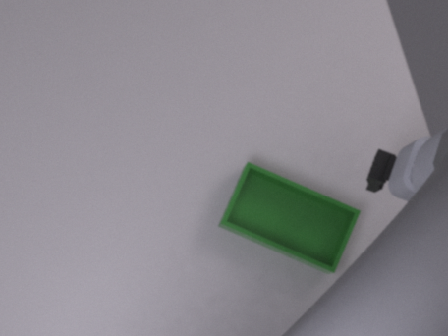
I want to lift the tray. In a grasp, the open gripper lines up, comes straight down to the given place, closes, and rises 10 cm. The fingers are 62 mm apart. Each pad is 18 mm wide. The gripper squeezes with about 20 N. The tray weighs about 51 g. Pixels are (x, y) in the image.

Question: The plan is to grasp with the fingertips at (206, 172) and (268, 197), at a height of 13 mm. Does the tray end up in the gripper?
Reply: Yes
